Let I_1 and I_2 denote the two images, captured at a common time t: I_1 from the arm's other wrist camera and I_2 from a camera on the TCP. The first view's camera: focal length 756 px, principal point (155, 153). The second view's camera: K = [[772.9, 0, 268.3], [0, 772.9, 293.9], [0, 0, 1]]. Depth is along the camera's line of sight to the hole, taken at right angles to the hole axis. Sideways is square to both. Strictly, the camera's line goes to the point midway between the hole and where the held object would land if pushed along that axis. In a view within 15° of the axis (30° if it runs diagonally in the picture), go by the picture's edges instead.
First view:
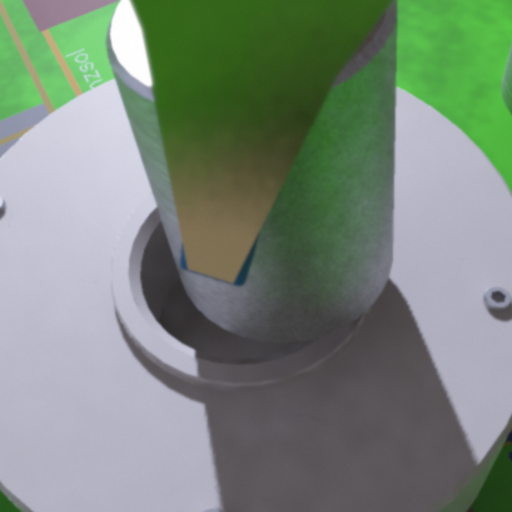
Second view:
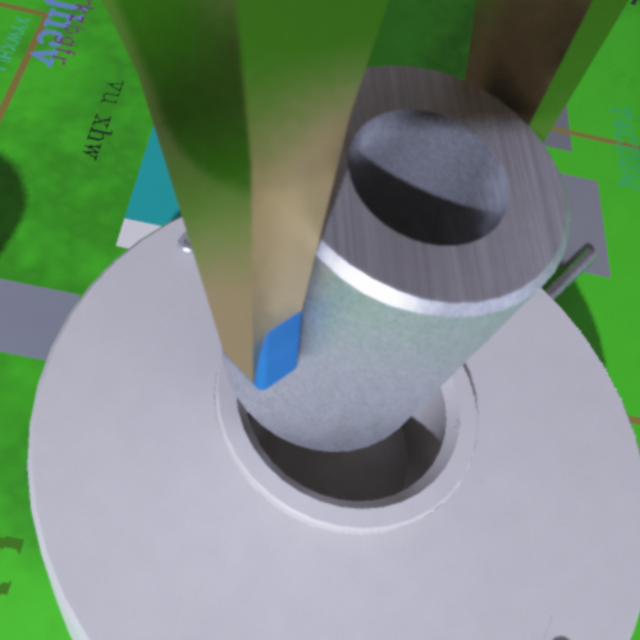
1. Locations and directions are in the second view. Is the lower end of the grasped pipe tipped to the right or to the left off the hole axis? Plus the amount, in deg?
Left, 3 degrees

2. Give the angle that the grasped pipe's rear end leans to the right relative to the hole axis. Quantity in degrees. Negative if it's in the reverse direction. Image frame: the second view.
3

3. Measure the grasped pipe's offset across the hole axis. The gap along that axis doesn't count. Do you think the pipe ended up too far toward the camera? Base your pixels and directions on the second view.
No

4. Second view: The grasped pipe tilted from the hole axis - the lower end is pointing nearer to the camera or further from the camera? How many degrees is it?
Further, 3 degrees
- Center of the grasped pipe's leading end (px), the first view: (282, 247)
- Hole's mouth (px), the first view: (239, 258)
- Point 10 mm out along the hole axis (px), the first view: (235, 228)
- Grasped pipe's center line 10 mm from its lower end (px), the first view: (276, 213)
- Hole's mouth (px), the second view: (349, 395)
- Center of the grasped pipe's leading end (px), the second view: (325, 349)
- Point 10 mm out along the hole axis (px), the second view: (363, 371)
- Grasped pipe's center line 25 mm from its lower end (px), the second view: (363, 284)
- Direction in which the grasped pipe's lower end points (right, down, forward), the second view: [-0.18, 0.47, 0.86]
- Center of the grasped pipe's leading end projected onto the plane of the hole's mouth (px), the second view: (318, 364)
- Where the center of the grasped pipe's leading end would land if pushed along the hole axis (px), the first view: (283, 264)
